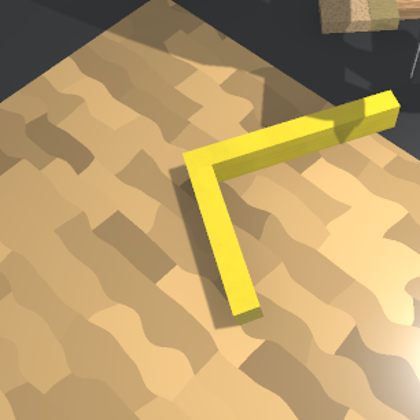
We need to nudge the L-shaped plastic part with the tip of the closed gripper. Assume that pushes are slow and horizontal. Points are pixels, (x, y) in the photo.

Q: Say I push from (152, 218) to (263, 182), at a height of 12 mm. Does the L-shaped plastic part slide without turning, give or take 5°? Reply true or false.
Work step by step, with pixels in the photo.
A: In the photo, it goes mostly right.
The center of mass is at (268, 177).
The push's line passes through the center of mass.
Pushing right, through the center of mass, slides it with almost no turn.
Answer: true
